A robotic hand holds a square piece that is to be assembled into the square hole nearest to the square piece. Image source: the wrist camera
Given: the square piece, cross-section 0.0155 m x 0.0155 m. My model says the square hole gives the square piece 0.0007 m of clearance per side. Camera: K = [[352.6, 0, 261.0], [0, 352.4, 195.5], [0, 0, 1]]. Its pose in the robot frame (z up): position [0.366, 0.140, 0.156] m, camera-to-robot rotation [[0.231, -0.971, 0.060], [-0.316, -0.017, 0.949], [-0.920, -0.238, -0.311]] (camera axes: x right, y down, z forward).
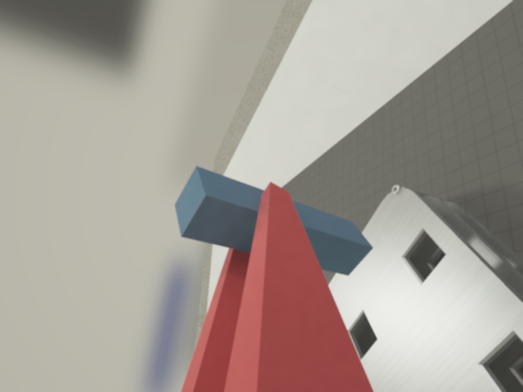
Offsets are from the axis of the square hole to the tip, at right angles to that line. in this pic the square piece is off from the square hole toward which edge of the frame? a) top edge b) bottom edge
b
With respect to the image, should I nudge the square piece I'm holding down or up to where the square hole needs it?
up
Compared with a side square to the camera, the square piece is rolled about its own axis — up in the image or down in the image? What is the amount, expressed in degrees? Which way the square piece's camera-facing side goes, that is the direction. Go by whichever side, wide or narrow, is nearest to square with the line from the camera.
down, 31°
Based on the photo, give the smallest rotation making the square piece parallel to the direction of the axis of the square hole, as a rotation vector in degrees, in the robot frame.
[-14, -3, 0]
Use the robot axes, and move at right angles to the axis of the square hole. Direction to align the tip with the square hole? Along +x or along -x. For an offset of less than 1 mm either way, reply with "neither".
+x
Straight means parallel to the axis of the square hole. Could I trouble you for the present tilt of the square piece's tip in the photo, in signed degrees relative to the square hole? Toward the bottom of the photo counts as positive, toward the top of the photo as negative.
+3°
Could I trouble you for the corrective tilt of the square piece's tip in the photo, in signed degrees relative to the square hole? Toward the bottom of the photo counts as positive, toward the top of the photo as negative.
-3°
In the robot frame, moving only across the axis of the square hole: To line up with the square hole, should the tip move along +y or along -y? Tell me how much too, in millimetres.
+y, 5.5 mm
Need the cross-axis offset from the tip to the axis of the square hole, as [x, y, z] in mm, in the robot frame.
[3.7, 5.5, 0.0]
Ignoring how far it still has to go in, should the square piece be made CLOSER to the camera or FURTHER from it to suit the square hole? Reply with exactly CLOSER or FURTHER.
FURTHER
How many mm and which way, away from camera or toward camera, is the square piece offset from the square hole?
5.5 mm toward the camera.
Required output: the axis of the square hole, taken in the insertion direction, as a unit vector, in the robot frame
[0.00, 0.00, -1.00]
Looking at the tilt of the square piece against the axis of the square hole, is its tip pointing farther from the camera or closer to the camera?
farther
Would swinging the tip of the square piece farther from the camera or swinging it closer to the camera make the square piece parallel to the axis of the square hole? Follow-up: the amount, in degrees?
closer, 14°
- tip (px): [350, 248]
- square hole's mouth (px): [422, 255]
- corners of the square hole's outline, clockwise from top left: [422, 230], [444, 254], [421, 282], [402, 257]
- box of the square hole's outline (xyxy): [402, 230, 444, 282]
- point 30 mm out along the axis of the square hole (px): [367, 242]
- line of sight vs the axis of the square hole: 46°
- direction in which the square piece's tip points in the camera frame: [0.80, 0.28, 0.53]
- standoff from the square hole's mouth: 41.2 mm
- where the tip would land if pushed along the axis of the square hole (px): [429, 266]
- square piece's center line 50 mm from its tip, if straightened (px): [232, 221]
